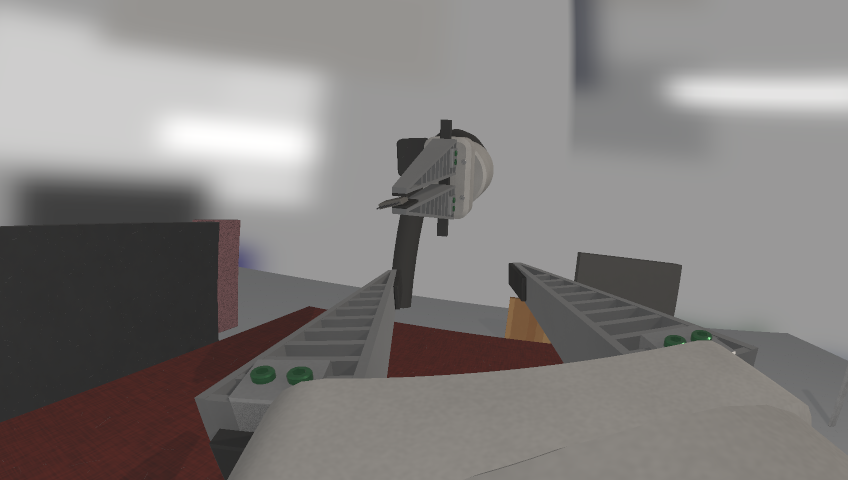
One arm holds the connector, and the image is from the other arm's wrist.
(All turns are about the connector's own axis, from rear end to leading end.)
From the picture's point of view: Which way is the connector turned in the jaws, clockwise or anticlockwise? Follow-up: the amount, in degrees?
Anticlockwise, 17°

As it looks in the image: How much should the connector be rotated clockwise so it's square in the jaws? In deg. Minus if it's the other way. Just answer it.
17

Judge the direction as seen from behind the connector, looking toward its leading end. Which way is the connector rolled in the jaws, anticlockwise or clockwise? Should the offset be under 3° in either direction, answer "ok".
Clockwise

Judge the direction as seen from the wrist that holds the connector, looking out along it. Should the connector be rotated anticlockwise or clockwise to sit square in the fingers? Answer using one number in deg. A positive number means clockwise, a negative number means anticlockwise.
-17
